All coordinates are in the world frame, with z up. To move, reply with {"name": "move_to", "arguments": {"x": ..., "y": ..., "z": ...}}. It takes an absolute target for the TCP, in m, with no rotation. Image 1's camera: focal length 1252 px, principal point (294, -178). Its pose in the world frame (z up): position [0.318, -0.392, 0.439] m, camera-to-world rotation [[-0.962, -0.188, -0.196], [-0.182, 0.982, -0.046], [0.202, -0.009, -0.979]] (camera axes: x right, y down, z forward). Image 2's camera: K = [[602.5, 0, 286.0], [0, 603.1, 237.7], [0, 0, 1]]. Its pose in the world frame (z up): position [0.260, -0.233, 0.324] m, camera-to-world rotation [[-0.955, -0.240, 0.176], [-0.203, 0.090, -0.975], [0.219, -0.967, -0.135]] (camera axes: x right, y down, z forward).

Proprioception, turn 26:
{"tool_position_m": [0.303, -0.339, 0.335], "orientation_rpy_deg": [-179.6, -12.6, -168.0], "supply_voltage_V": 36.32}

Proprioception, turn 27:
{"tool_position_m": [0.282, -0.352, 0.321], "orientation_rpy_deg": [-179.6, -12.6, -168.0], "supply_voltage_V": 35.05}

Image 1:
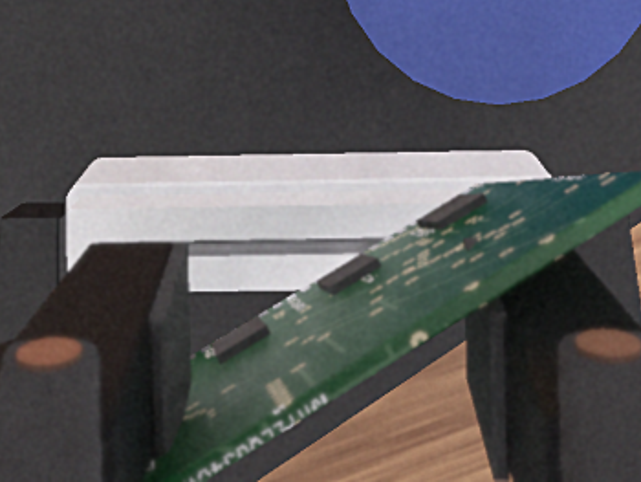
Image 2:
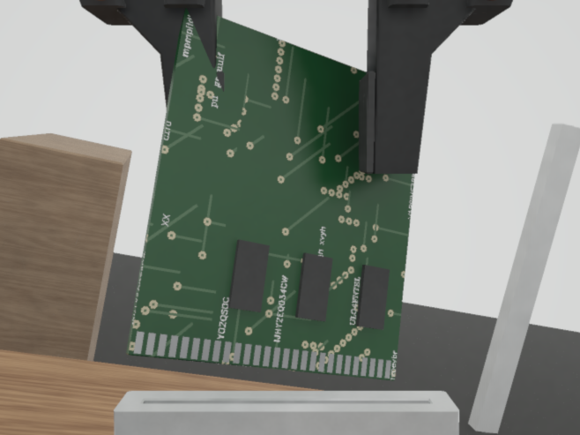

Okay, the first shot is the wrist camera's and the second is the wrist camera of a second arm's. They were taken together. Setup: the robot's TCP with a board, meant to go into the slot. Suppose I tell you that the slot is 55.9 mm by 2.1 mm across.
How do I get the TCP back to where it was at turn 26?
{"name": "move_to", "arguments": {"x": 0.303, "y": -0.339, "z": 0.335}}
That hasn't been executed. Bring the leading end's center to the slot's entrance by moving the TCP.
{"name": "move_to", "arguments": {"x": 0.279, "y": -0.357, "z": 0.314}}
